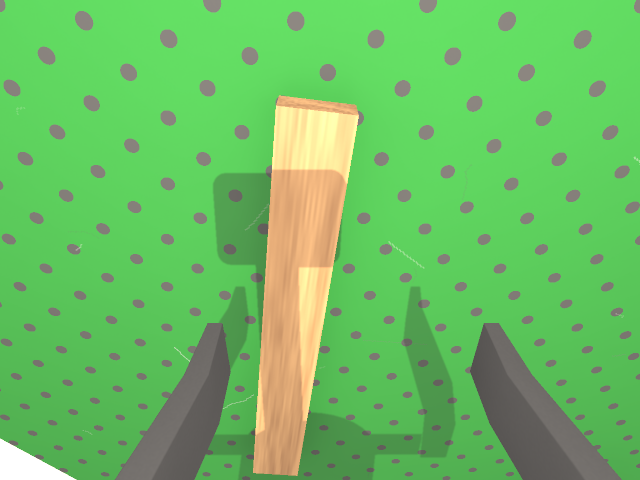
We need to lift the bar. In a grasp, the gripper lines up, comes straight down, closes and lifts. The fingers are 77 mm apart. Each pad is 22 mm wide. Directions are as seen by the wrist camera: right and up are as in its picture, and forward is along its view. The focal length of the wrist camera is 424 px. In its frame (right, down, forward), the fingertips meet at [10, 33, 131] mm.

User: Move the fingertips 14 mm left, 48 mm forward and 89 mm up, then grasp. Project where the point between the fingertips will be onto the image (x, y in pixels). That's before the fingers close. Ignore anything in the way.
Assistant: [309, 107]

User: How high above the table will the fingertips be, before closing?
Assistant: 3 mm

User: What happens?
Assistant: It's held firmly, and lifts cleanly.
